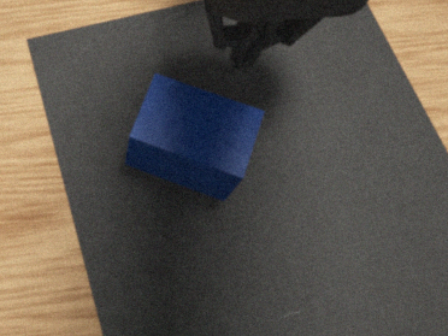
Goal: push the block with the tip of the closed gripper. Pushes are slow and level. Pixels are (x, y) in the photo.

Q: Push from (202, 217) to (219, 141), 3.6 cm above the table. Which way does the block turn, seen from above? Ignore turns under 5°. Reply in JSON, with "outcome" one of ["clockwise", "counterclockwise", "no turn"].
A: {"outcome": "counterclockwise"}
